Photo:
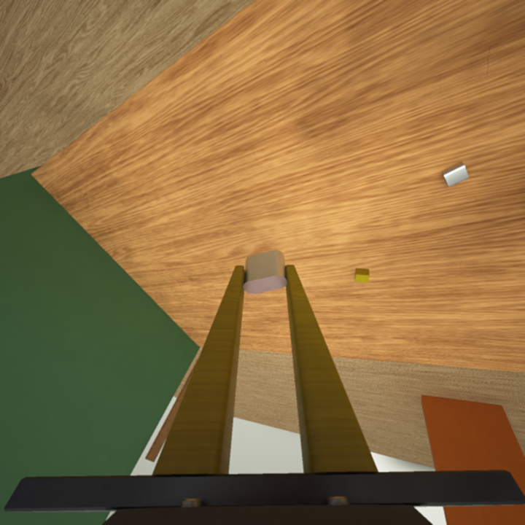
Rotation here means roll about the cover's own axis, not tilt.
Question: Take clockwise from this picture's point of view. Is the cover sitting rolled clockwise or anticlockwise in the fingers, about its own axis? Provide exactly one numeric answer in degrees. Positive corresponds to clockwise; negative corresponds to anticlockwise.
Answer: -14.8
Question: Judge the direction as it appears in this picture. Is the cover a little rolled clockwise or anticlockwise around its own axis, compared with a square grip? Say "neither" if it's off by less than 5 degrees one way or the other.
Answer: anticlockwise
